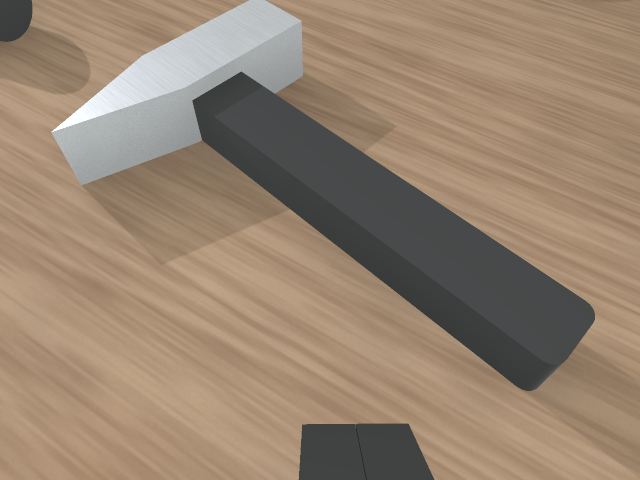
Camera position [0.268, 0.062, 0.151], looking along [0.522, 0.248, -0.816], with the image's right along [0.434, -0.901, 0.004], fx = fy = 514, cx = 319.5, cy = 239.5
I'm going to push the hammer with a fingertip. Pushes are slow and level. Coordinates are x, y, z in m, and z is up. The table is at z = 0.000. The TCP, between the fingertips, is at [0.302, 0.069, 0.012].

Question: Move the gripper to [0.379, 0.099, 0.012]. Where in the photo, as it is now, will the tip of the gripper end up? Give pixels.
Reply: [363, 197]

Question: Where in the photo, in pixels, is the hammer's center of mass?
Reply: [217, 89]

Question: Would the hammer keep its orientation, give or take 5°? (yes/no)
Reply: no
